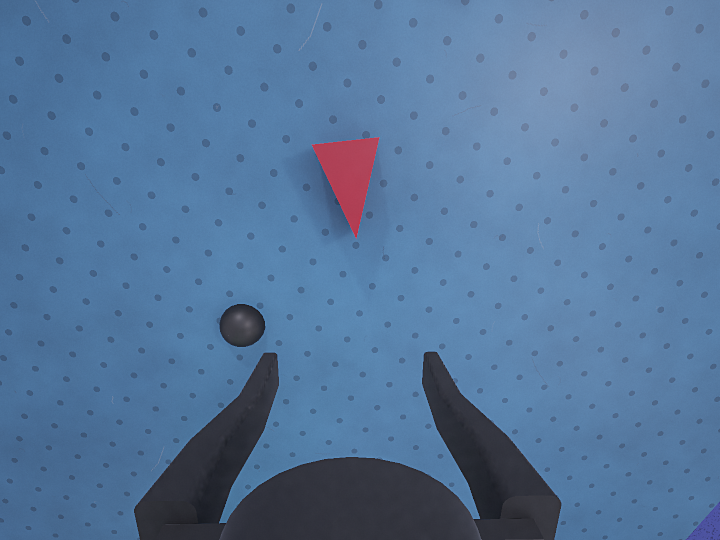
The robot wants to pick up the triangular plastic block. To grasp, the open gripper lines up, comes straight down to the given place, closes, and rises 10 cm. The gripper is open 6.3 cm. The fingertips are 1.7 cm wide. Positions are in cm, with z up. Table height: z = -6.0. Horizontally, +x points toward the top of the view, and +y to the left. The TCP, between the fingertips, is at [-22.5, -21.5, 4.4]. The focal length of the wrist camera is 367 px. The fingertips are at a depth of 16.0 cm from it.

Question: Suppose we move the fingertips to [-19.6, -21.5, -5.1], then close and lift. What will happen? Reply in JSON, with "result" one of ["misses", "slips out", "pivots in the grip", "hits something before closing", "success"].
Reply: {"result": "misses"}

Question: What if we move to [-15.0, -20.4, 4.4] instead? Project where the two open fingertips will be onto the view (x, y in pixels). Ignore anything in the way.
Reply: [235, 194] and [402, 195]

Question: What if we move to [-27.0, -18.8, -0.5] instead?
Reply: [252, 393] and [358, 392]

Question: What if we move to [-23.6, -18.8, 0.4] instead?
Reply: [244, 349] and [359, 348]

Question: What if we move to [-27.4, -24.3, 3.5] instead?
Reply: [343, 446] and [469, 445]

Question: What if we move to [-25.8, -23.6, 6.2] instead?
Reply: [325, 463] and [476, 461]

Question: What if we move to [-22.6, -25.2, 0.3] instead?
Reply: [360, 330] and [475, 329]

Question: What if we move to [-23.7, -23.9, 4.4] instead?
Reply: [334, 393] and [475, 392]

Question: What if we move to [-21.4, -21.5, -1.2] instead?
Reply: [295, 300] and [405, 300]
